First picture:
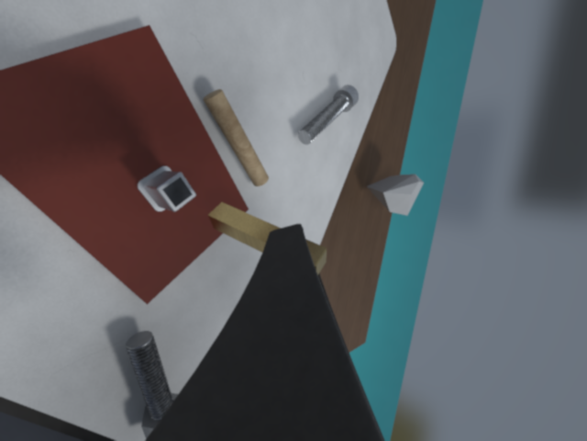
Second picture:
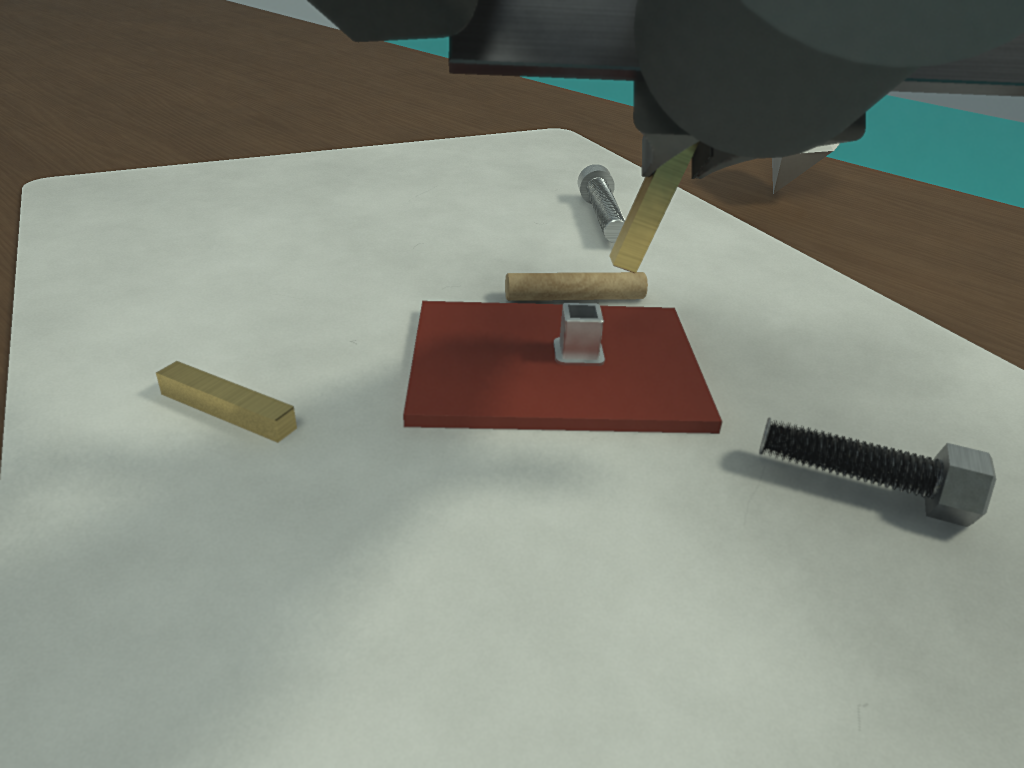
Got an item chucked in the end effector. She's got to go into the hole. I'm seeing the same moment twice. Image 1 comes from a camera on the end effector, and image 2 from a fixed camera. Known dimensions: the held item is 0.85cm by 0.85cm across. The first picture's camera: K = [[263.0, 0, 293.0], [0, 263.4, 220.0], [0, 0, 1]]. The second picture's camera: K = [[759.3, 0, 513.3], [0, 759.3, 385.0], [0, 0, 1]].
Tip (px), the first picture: (217,215)
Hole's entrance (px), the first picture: (178,192)
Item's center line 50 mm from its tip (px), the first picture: (320,263)
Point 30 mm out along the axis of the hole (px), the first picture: (216,200)
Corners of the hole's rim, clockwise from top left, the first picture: (162,189), (180,176), (192,194), (175,207)
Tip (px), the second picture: (622,265)
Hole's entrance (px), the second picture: (582,311)
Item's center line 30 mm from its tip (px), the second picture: (661,181)
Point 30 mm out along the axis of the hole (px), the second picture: (591,229)
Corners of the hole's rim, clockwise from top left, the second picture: (567,304), (595,305), (598,318), (570,317)
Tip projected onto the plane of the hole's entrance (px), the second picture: (616,308)
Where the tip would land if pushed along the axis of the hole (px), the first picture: (197,209)
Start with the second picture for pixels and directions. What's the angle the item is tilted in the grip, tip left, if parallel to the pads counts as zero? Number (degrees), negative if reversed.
+18
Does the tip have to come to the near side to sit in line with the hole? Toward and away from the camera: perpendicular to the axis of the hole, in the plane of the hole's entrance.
Yes
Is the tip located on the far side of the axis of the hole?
Yes
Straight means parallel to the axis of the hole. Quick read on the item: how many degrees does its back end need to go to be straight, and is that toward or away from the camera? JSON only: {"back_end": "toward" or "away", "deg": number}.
{"back_end": "toward", "deg": 7}
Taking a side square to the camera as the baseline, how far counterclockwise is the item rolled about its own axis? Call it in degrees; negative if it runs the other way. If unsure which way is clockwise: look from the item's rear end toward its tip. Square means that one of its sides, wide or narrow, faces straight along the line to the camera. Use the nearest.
+17
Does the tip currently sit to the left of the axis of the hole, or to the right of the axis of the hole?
Right
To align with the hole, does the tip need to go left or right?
Left
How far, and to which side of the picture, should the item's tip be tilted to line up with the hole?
17° to the right
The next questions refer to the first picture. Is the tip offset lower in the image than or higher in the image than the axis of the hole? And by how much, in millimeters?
Lower, 5.7 mm
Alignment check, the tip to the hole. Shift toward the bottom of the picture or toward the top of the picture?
Up
